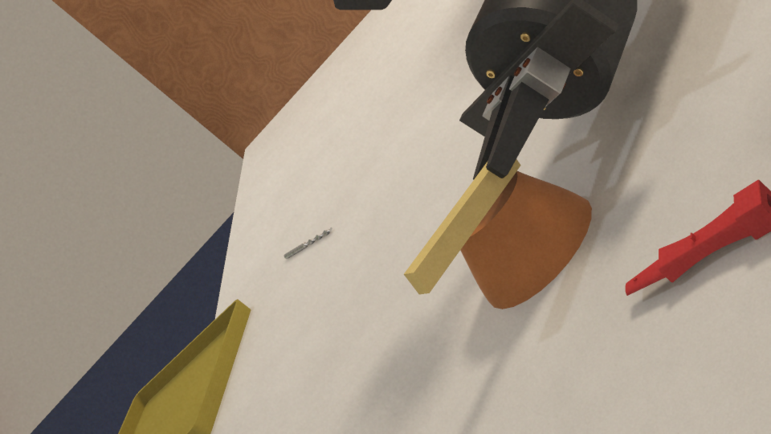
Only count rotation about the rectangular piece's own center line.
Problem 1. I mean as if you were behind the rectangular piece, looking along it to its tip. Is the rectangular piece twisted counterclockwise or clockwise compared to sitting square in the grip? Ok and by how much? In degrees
Counterclockwise, 21°

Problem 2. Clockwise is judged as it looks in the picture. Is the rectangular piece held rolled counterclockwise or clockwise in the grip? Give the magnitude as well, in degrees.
Clockwise, 21°

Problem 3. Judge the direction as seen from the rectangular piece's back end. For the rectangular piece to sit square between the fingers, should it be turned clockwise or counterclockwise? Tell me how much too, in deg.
Clockwise, 21°

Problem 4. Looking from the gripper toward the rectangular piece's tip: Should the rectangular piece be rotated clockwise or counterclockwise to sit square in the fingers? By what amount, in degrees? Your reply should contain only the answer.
Clockwise, 21°
